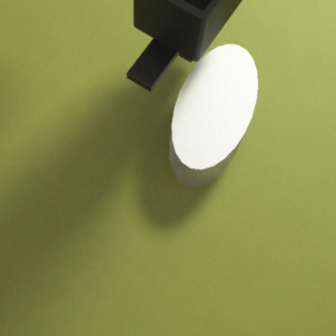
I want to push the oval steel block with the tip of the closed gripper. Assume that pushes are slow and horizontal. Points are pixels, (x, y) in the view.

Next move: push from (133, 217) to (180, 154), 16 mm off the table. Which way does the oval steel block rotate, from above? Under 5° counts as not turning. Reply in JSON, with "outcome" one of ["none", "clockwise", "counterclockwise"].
{"outcome": "none"}
